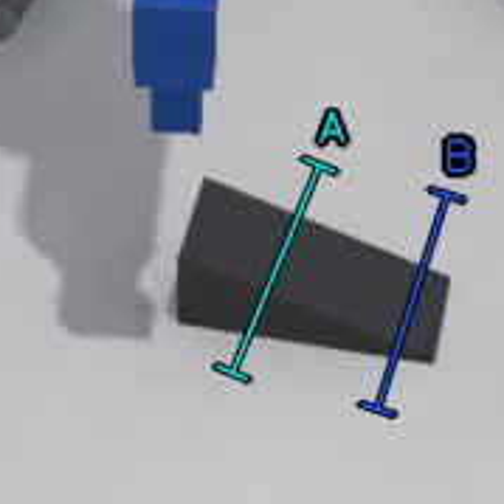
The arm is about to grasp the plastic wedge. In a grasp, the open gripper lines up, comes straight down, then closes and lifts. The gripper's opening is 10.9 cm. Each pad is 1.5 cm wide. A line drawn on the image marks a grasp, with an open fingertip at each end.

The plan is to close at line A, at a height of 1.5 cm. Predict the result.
It's held firmly, and lifts cleanly.
